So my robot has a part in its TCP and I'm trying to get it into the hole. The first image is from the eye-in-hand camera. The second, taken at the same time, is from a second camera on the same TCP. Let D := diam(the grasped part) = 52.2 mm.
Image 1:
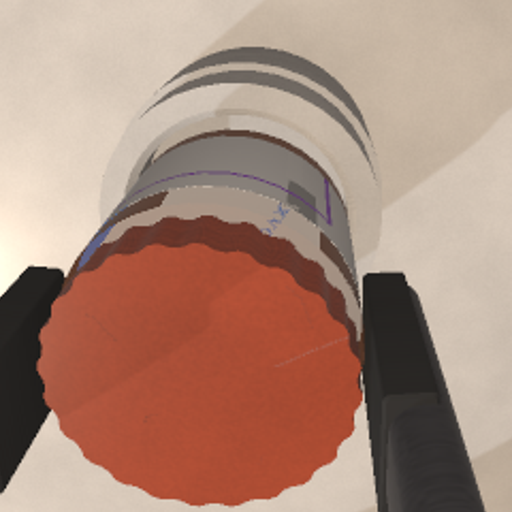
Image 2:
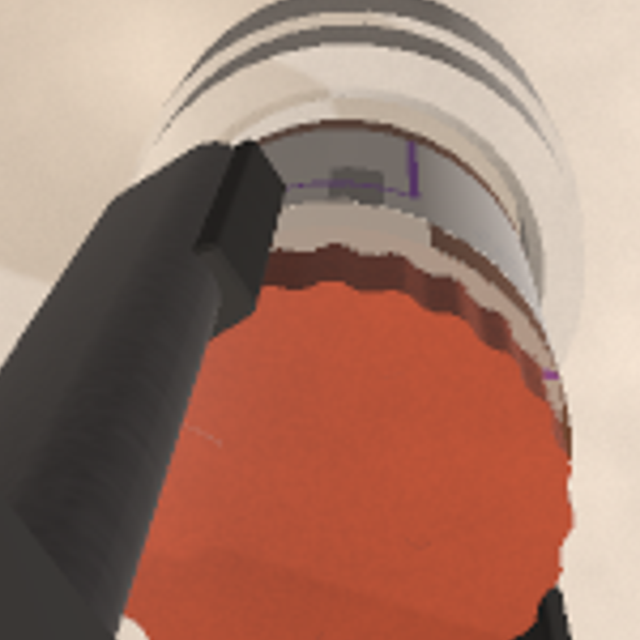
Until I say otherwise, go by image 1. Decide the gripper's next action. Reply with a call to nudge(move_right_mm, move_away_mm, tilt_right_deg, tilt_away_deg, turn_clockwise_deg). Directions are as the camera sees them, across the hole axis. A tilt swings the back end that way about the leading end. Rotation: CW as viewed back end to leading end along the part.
nudge(-0.5, 0.3, 0, 0, 0)

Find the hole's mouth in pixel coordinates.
(238, 221)

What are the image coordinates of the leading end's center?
(237, 233)

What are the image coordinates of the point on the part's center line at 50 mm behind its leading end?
(210, 334)

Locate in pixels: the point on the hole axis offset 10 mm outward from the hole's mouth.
(234, 236)

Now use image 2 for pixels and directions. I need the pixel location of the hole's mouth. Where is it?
(350, 278)

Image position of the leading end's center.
(345, 294)

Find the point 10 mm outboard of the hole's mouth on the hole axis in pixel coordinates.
(348, 300)

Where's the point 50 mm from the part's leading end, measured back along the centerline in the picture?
(332, 440)

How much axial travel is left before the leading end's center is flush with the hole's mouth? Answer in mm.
9 mm

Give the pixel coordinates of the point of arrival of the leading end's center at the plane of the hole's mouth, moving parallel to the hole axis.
(347, 275)

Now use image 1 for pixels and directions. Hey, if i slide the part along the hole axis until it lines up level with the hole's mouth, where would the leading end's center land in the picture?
(240, 221)

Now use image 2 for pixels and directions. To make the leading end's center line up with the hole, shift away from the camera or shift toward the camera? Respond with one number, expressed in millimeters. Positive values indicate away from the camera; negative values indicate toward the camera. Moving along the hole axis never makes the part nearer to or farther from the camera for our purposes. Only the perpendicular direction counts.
0
